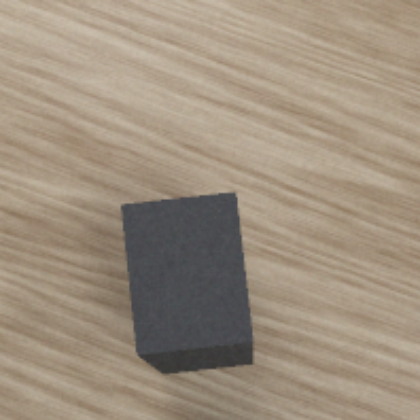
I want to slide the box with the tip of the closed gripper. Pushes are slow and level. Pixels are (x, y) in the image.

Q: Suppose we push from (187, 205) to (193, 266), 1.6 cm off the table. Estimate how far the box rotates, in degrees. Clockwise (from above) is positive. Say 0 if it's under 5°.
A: 0
